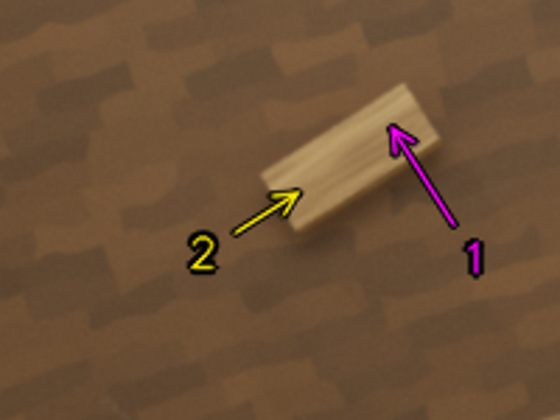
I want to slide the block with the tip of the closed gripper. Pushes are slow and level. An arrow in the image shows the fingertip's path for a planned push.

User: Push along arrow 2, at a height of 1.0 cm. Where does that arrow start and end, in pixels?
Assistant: From (235, 232) to (297, 193)

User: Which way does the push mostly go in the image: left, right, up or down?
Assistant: right

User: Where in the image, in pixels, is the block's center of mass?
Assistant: (352, 158)

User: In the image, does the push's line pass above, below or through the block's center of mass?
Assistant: Through it

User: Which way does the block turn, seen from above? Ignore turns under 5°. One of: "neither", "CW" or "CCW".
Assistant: neither
